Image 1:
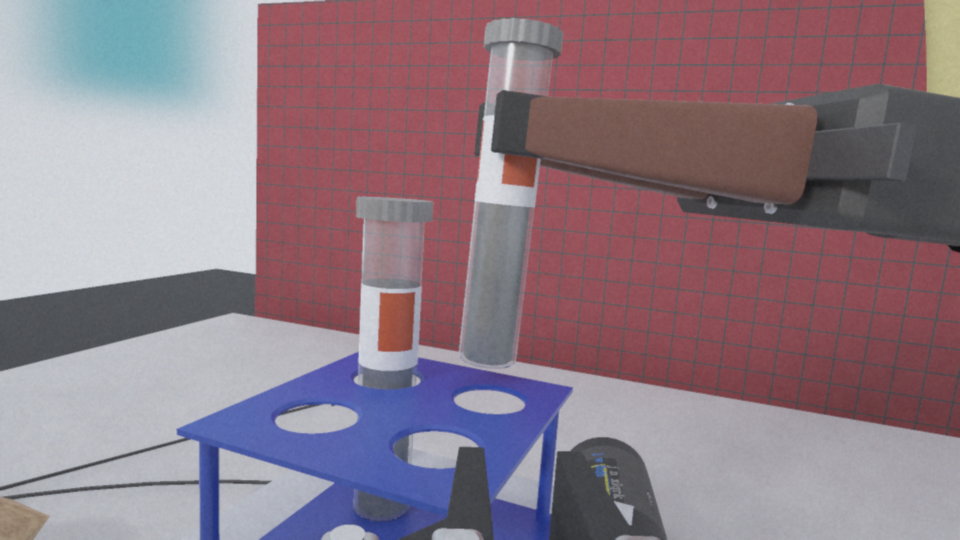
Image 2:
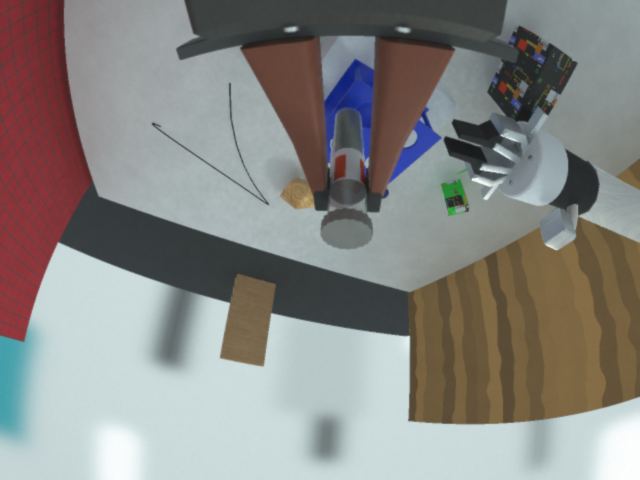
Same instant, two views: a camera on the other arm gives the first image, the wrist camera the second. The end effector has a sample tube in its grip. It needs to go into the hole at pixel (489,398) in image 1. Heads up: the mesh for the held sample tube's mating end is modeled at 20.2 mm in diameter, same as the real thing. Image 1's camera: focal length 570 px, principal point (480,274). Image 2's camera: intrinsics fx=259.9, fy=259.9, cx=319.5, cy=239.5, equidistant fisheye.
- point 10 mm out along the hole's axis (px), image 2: (369,122)
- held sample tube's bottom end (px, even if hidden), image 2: (348,117)

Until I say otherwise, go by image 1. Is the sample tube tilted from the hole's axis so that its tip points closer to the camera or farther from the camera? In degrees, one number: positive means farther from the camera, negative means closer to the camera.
-1

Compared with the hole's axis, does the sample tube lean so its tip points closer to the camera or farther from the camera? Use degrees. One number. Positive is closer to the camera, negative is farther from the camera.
1
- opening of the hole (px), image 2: (368,115)
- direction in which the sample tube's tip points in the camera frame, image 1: [-0.11, 0.98, 0.14]
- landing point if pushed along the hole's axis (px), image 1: (485,380)
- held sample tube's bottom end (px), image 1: (486,360)

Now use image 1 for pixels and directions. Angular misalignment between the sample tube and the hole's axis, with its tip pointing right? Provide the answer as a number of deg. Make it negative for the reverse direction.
-2

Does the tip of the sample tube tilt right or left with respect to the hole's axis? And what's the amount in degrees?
2° left
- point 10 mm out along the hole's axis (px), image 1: (491,368)
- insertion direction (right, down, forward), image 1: [-0.07, 0.99, 0.15]
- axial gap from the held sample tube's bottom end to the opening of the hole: 7.5 mm
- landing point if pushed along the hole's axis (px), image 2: (348,113)

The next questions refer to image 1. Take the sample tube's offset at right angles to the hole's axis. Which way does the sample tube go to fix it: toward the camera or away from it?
Toward the camera, 16.3 mm.

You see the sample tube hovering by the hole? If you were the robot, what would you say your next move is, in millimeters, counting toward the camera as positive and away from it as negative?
+16.3 mm
